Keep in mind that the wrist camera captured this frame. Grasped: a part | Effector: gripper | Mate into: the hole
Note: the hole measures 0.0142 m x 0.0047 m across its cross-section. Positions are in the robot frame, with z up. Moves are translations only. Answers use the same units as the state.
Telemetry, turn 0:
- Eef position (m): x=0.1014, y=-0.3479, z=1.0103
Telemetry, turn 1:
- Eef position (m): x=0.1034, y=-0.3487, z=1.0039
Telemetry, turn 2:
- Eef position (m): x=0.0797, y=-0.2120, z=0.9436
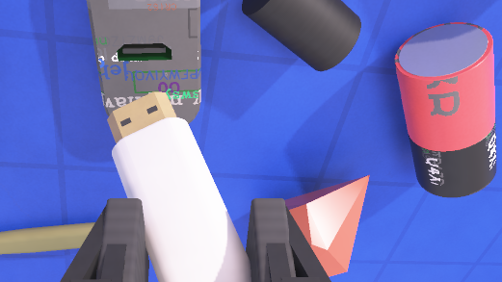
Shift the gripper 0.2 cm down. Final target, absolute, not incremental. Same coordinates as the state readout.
x=0.0797, y=-0.2120, z=0.9416
